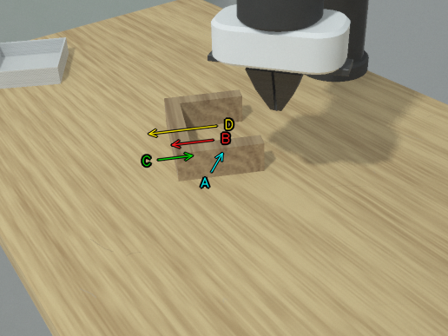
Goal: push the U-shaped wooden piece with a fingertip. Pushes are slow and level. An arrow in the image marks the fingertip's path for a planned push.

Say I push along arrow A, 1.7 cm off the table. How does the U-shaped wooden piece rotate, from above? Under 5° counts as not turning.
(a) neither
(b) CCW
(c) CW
b
